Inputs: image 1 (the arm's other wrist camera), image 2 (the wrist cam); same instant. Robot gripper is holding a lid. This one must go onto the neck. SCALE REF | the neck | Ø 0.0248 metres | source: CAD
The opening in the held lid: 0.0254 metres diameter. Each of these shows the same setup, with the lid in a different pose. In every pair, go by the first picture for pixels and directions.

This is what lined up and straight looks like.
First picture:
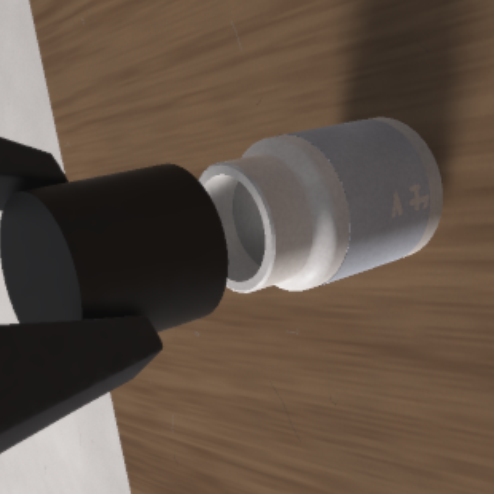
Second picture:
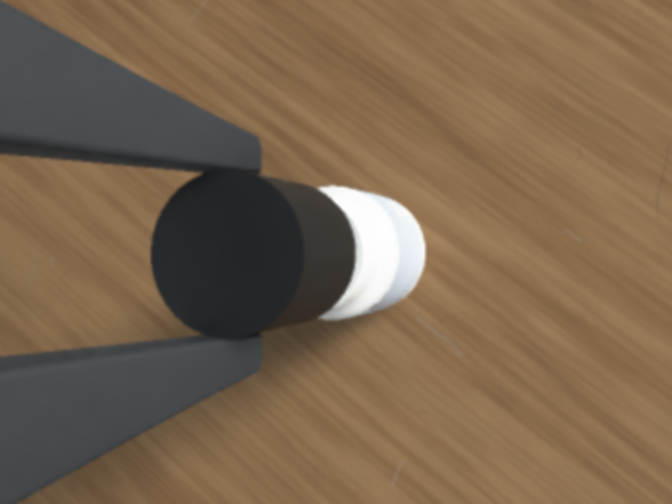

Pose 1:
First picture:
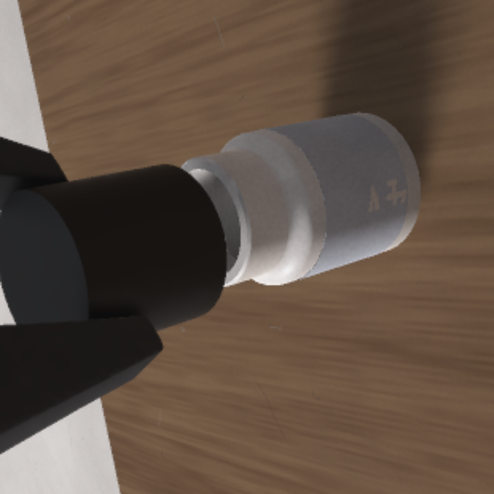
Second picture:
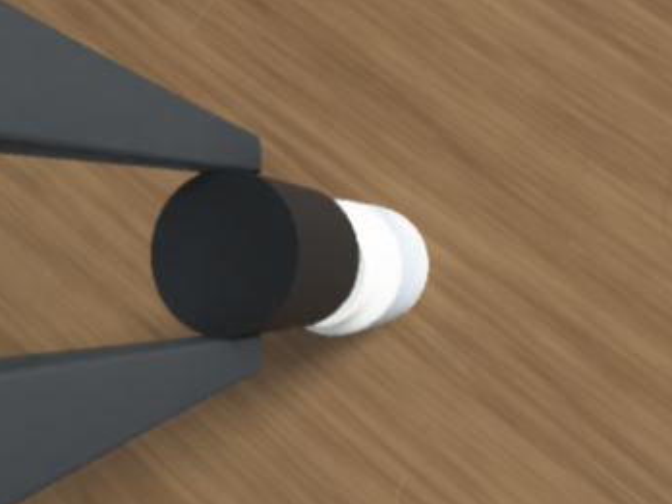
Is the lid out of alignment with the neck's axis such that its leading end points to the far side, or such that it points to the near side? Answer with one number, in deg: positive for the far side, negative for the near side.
3.9
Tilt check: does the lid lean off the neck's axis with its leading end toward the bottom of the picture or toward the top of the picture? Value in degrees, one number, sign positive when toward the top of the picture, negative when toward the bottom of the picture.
0.0
